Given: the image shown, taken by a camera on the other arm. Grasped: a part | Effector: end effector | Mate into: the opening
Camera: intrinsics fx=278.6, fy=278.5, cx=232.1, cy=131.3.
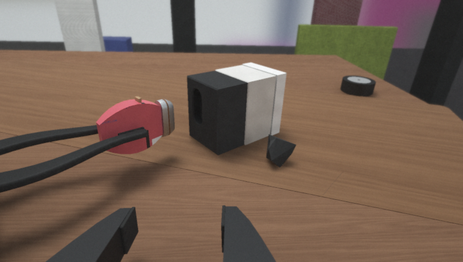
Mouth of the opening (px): [197, 107]
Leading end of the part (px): [170, 115]
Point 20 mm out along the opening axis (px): [176, 112]
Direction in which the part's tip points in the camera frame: [0.72, -0.28, 0.63]
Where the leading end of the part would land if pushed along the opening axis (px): [198, 108]
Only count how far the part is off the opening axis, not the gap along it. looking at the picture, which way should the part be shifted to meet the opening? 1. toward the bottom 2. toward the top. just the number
2
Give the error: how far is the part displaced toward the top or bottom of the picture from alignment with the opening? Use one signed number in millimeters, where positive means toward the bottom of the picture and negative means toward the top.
+1.5 mm
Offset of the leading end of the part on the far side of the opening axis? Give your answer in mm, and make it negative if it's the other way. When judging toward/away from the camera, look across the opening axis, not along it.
-2.5
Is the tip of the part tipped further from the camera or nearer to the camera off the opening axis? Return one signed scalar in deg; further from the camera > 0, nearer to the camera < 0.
3.6
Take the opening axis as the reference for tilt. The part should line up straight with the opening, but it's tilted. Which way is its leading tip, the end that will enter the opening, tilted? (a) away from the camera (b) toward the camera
a
